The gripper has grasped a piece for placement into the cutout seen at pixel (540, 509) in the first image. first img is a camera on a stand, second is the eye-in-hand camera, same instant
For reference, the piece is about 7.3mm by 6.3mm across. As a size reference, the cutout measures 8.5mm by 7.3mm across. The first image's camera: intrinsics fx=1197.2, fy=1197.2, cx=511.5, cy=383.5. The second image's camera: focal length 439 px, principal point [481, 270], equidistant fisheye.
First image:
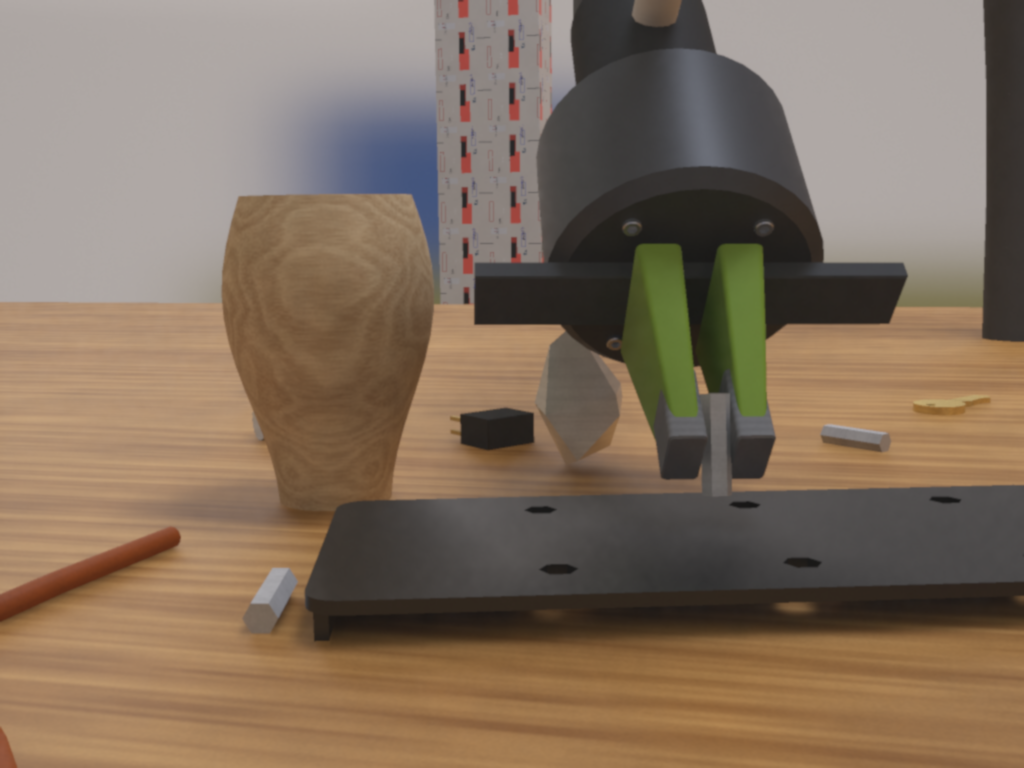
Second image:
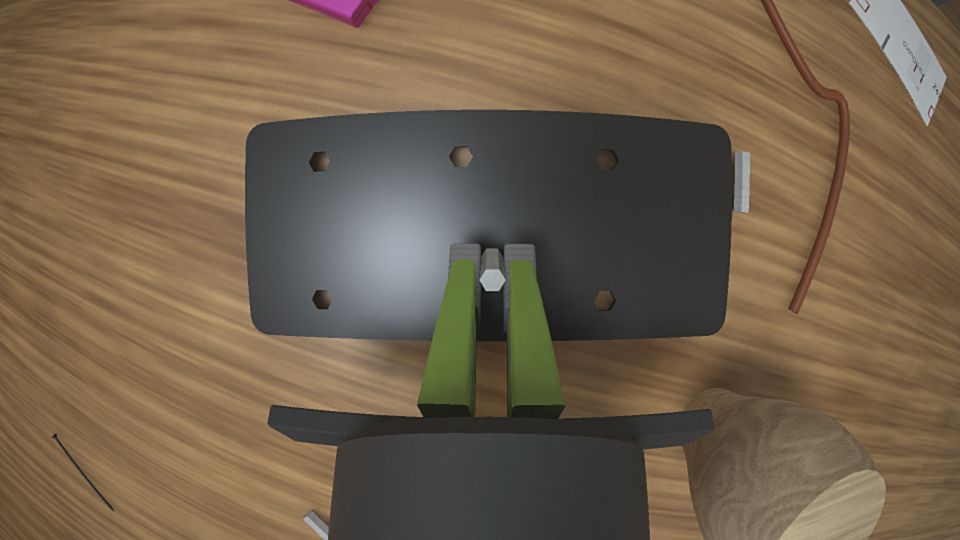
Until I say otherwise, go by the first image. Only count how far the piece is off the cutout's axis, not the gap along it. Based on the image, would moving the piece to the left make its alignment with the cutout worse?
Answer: No
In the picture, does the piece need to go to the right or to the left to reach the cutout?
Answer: It needs to go to the left.
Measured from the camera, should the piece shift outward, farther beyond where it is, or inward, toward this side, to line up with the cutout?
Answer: Outward
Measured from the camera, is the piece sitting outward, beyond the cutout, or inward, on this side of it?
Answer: Inward
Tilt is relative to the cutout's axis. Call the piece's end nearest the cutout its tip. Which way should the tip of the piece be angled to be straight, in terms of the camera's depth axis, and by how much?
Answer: Away from the camera, 10°
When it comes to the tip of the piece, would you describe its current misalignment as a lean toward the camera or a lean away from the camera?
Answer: Toward
